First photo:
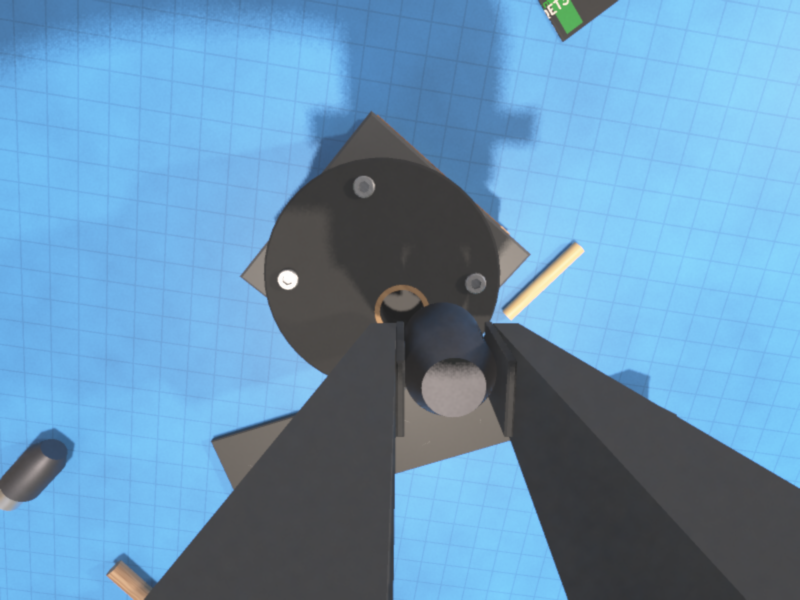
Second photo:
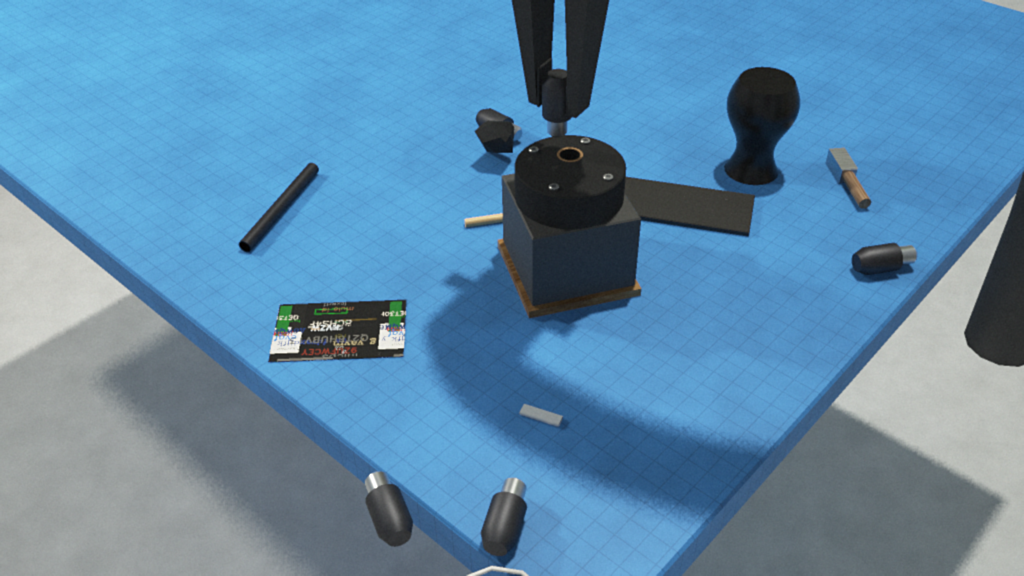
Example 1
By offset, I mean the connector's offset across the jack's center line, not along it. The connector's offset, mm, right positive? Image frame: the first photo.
10 mm
